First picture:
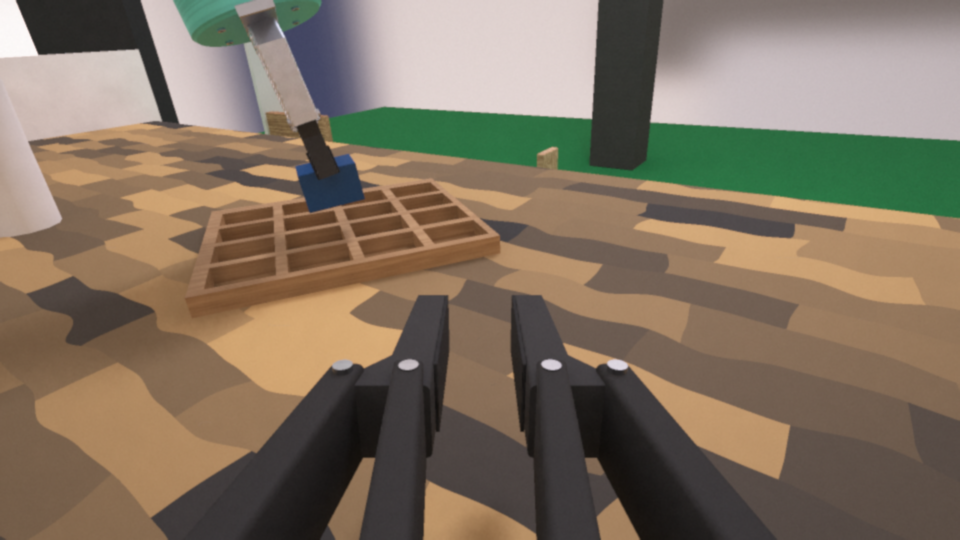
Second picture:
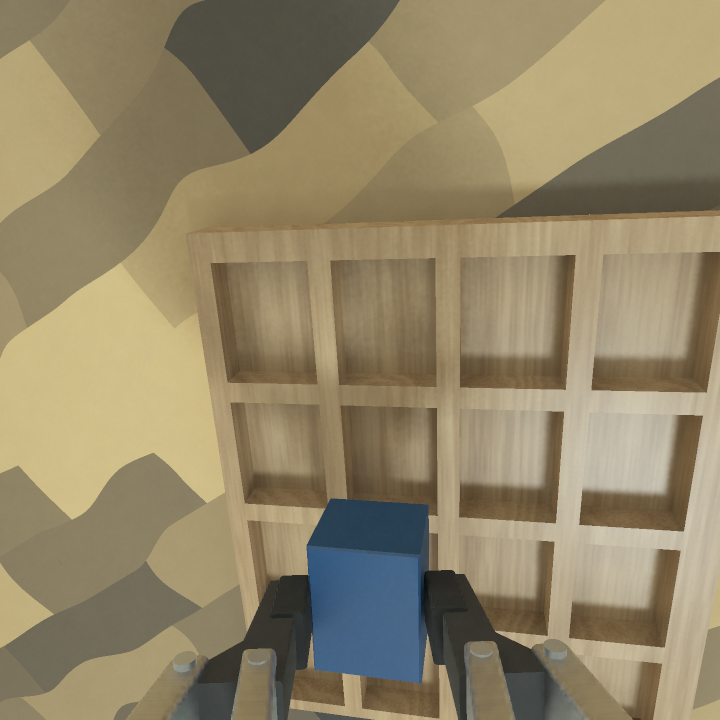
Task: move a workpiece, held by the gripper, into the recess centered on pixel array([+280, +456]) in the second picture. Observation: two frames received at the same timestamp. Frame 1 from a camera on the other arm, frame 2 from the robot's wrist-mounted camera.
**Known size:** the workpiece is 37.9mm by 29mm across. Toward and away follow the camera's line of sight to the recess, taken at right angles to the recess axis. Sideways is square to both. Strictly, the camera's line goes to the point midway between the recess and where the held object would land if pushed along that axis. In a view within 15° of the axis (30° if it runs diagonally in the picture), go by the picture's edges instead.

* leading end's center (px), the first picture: (335, 200)
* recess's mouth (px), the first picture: (319, 257)
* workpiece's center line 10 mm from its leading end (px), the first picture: (331, 187)
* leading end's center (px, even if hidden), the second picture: (380, 557)
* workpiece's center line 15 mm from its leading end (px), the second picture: (372, 588)
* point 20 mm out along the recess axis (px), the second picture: (259, 488)
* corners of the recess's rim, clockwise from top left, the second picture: (230, 402), (319, 404), (328, 508), (244, 503)
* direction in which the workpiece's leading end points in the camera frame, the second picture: [0.20, -0.24, 0.95]
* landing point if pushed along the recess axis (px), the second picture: (391, 510)
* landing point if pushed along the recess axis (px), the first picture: (341, 232)
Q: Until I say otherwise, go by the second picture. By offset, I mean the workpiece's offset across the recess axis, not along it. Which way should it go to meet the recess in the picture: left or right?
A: Left
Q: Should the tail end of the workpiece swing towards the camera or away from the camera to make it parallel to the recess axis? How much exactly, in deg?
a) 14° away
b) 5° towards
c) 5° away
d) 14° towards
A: c
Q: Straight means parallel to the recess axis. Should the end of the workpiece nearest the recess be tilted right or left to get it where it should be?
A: left
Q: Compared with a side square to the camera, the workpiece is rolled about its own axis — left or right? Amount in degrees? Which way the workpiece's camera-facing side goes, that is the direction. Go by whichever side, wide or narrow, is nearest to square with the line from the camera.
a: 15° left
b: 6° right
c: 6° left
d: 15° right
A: a
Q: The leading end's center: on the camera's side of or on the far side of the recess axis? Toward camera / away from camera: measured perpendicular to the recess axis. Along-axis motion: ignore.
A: far side
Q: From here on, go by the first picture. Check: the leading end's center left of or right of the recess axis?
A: right
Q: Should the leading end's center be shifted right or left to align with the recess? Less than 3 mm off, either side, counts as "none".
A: left
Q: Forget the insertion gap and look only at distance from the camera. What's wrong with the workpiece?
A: Too far from the camera.
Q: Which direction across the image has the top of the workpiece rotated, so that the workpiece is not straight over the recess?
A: Left
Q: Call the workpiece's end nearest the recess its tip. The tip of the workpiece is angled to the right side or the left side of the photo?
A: It is angled to the right side.
